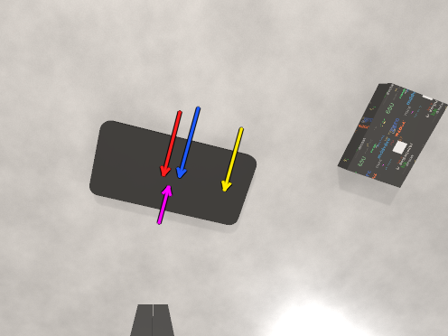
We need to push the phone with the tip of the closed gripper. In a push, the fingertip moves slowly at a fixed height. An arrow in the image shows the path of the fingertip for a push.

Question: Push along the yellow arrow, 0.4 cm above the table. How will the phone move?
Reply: It slides, and turns clockwise by about 25° (seen from above).
